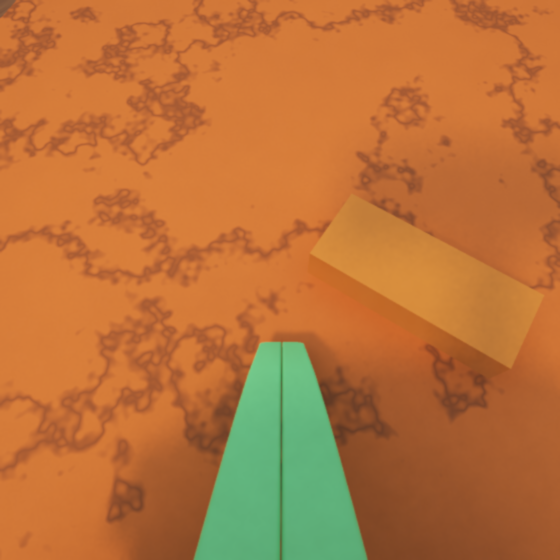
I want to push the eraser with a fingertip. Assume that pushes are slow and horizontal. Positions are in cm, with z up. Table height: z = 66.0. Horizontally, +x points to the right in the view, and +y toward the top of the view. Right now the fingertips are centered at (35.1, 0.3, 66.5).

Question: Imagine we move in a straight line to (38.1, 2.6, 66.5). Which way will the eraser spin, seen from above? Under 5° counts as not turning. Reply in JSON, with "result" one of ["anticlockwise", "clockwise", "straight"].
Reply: {"result": "clockwise"}

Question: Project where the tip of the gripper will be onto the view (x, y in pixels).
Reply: (390, 264)

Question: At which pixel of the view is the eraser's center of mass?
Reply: (417, 282)
